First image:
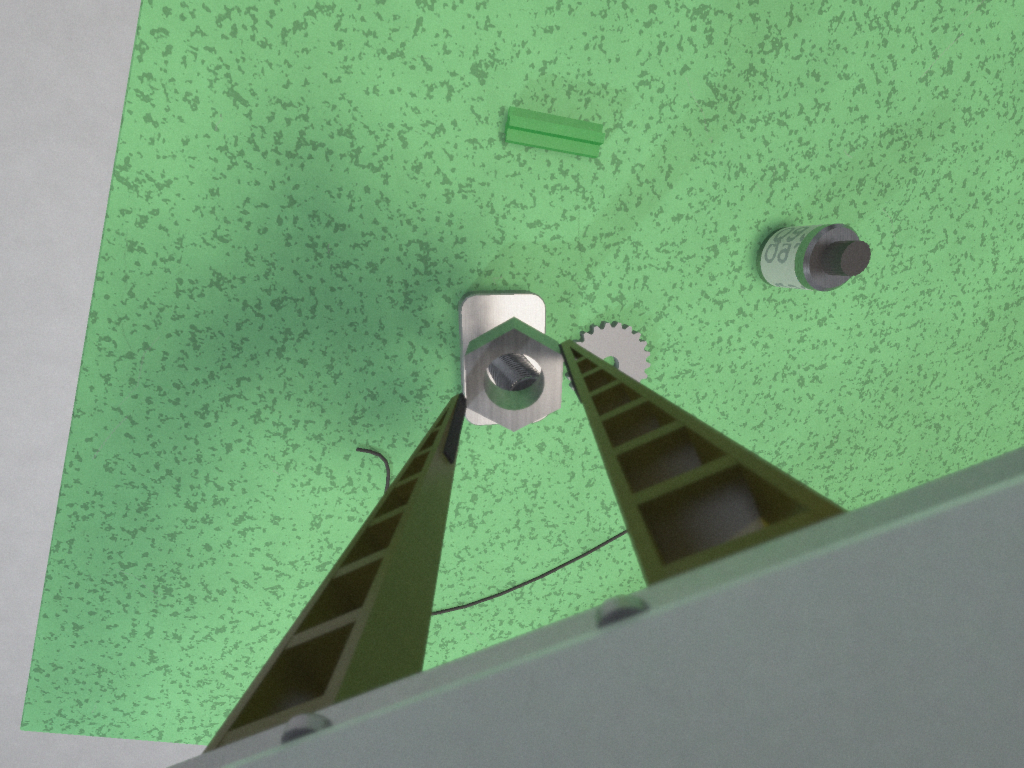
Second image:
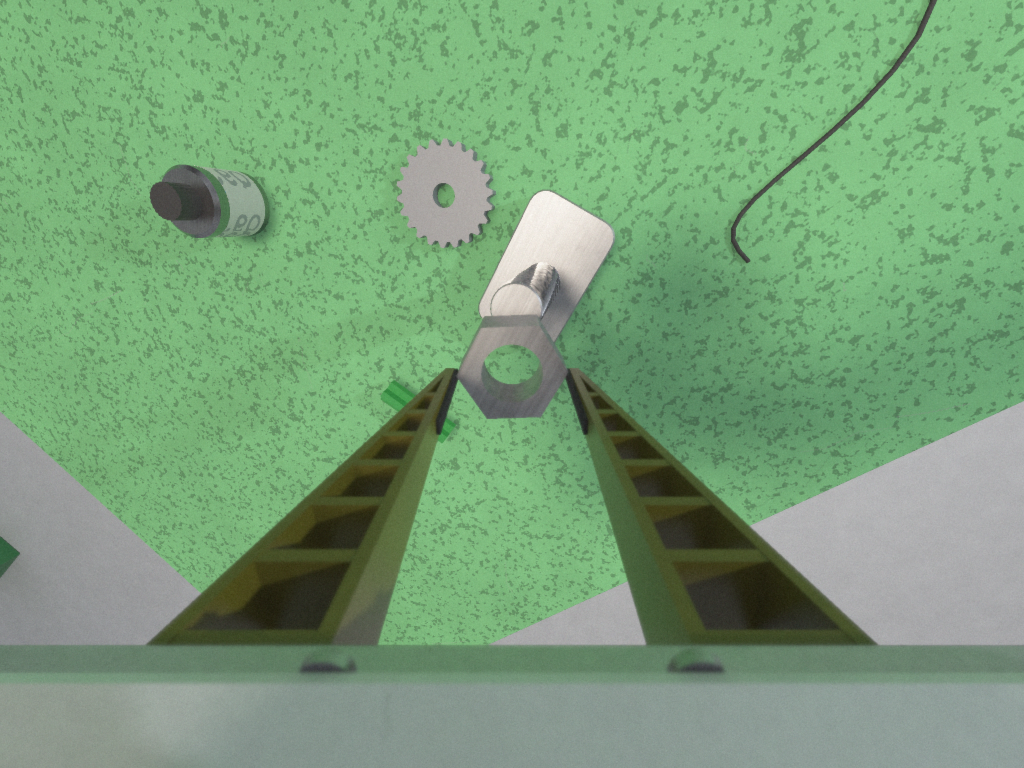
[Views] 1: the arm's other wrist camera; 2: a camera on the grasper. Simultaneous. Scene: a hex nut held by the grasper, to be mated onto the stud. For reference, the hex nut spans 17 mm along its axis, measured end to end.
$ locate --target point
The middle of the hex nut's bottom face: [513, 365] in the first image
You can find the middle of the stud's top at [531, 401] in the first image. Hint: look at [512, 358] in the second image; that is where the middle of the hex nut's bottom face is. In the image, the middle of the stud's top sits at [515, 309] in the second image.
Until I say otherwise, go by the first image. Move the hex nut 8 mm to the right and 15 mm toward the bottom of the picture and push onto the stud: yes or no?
No. Swing the hex nut's tail end 10 degrees to the right and 5 degrees toward the top of the picture, pivoting on its leading end. Then make that move, and guide it straight on.
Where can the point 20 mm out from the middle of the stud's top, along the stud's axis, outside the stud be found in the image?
[543, 419]
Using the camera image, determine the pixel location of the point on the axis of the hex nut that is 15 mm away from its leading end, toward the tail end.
[513, 380]
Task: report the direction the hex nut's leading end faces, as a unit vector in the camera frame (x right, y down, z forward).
[0.00, -0.37, 0.93]
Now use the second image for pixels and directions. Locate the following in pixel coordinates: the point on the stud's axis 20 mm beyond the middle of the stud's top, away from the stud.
[504, 322]
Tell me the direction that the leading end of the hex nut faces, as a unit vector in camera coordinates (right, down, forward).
[0.00, -0.37, 0.93]
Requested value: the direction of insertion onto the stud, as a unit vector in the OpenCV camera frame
[0.19, -0.35, 0.92]
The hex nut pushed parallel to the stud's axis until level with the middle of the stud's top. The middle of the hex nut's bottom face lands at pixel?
[513, 355]
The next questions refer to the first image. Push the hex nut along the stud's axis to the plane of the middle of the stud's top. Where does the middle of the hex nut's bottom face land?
[512, 363]
